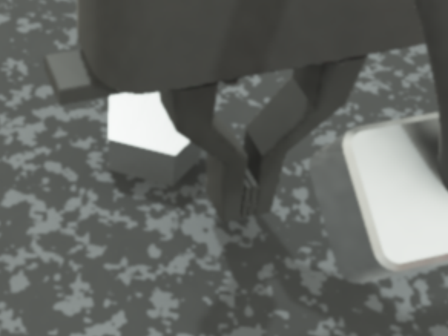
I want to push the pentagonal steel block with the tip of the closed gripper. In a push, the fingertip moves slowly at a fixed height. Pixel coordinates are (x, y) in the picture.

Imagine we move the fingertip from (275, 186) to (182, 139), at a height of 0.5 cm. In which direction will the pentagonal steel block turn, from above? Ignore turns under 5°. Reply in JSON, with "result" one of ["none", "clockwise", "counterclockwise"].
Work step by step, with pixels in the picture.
In the picture, it goes mostly left.
The center of mass is at (154, 132). Projected to the push's height, it's at (154, 138).
The push's line passes above the center of mass.
Pushing left, above the center of mass, turns it counterclockwise.
Answer: {"result": "counterclockwise"}
